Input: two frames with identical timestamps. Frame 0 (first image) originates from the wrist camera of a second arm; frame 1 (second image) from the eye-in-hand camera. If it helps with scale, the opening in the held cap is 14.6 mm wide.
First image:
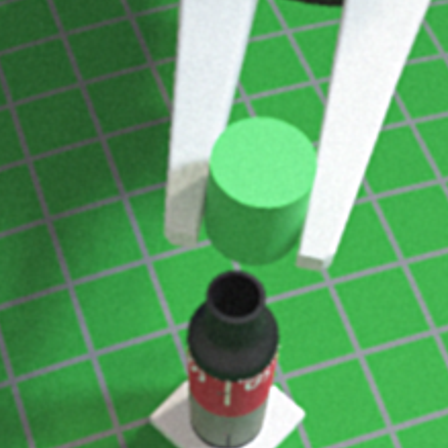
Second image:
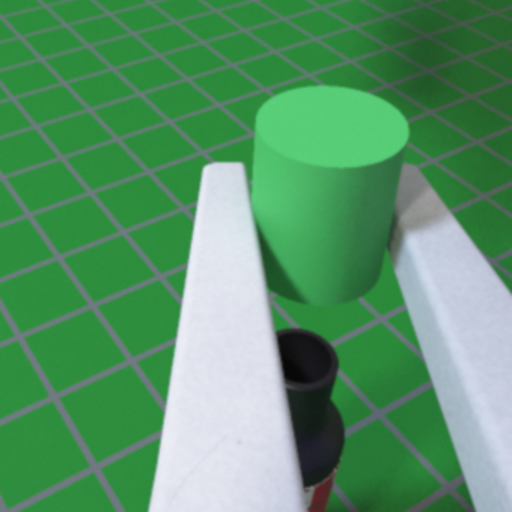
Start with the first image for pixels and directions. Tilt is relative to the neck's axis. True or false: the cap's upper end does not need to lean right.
true
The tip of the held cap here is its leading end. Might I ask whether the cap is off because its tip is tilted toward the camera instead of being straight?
No
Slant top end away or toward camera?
away
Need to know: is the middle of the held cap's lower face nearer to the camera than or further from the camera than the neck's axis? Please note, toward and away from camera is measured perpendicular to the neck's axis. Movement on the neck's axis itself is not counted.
Further
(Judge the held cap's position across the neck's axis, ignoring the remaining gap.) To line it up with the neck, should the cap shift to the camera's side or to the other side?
the camera's side
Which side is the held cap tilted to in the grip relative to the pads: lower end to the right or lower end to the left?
Left
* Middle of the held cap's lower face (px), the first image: (252, 223)
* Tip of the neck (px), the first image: (236, 295)
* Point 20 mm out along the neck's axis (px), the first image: (239, 250)
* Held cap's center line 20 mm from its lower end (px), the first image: (262, 169)
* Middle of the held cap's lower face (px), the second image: (313, 259)
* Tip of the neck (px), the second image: (299, 357)
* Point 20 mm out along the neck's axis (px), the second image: (316, 273)
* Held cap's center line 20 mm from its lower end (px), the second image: (328, 143)
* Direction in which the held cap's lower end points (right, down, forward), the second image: [0.05, 0.79, 0.61]
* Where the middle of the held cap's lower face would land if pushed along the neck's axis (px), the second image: (291, 372)
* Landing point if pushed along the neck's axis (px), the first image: (247, 285)
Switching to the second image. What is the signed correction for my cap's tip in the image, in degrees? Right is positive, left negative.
-3°
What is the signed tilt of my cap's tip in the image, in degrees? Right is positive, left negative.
3°
